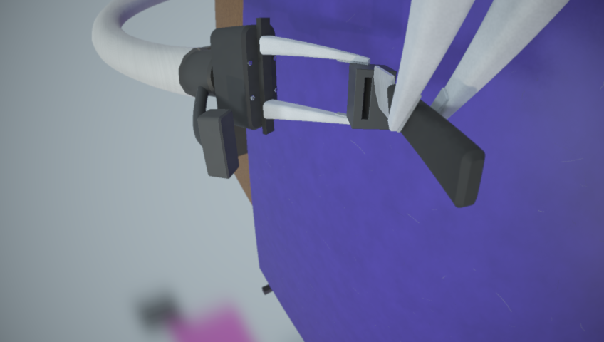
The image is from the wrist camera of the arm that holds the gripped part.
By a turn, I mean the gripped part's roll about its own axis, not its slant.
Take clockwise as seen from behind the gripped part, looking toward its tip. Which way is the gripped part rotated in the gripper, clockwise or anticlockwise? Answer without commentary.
anticlockwise
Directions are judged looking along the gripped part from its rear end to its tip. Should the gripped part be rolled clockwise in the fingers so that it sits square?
yes
